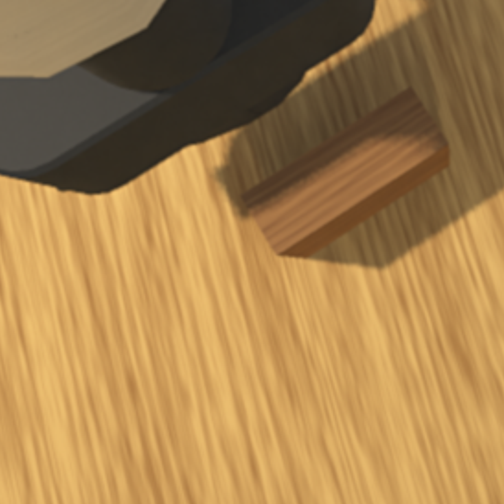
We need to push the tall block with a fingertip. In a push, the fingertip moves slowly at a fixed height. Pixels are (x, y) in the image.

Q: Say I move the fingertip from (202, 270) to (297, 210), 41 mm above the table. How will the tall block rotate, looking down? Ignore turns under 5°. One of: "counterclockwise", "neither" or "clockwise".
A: neither
